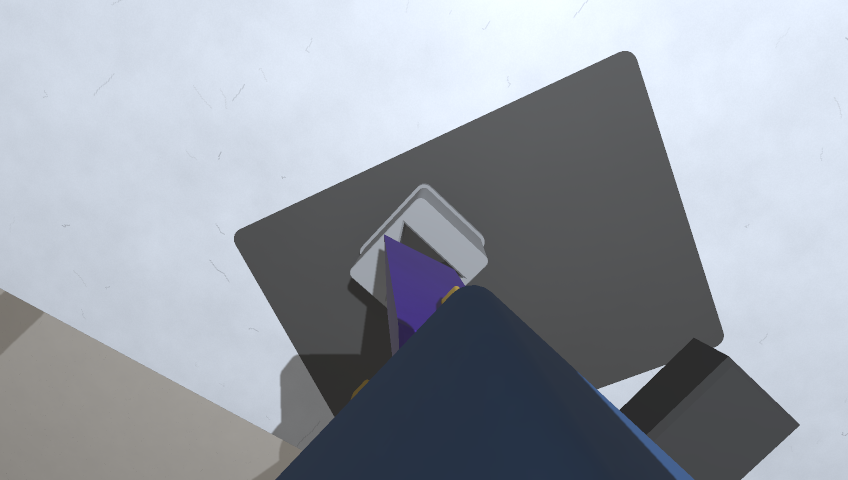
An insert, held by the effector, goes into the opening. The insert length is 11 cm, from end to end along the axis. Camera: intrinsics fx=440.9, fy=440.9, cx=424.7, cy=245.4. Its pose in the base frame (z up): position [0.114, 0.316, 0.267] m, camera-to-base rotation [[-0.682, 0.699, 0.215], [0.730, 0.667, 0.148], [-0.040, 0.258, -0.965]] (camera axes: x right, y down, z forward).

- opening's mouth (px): (418, 267)
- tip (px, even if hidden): (408, 271)
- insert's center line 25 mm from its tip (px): (413, 287)
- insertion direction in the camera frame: [0.04, -0.26, 0.97]
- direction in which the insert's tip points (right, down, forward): [-0.12, -0.23, 0.97]
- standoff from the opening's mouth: 24.2 mm
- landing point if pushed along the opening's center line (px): (412, 258)
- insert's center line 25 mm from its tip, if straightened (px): (404, 289)
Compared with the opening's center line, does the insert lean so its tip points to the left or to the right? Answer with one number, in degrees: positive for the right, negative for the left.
-9
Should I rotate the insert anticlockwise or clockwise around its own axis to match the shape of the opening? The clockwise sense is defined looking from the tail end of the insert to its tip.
clockwise
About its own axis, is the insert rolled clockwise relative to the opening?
no
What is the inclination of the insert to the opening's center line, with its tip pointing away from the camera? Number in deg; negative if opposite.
4
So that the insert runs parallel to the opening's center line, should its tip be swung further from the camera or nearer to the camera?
nearer
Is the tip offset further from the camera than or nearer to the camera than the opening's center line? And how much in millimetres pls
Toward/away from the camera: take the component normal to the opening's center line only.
4.6 mm nearer
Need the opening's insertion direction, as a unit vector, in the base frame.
[0.00, 0.00, -1.00]
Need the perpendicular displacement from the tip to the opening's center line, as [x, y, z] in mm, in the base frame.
[1.7, 6.1, 0.0]
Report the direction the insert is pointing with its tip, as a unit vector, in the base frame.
[0.13, -0.10, -0.99]
